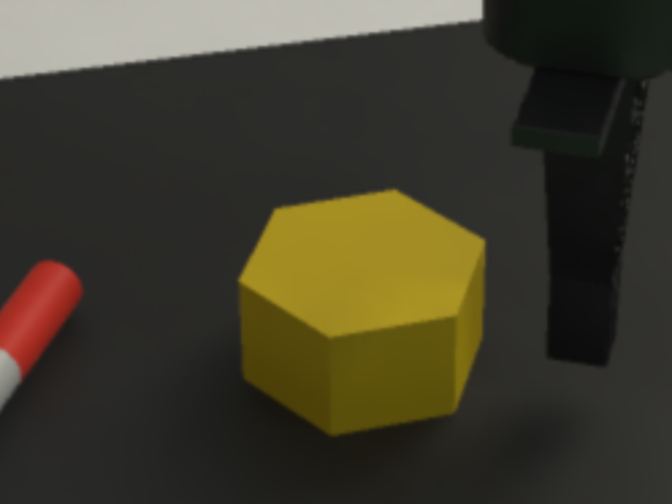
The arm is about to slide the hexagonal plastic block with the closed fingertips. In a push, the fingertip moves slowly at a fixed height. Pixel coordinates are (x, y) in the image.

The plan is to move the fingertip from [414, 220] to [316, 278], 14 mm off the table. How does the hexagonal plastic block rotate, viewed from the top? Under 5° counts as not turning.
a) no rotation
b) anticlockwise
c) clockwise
b
